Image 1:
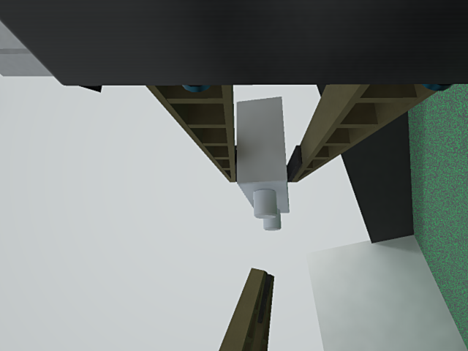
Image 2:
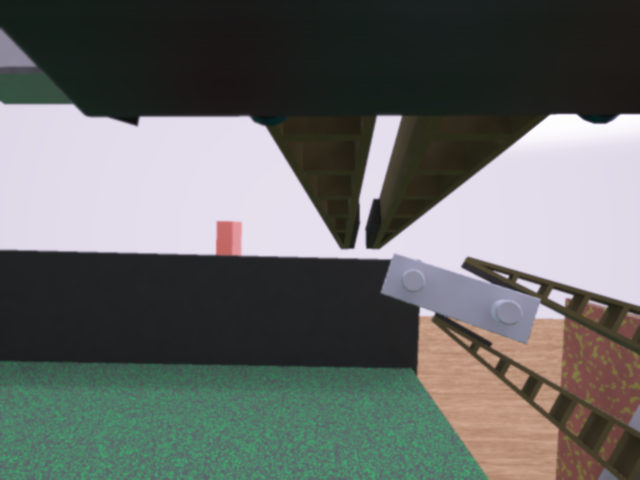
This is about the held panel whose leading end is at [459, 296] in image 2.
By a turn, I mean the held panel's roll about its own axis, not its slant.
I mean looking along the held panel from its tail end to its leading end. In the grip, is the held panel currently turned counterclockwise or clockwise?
clockwise
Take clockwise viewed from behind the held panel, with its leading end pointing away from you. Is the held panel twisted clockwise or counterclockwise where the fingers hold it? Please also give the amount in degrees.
clockwise, 11°
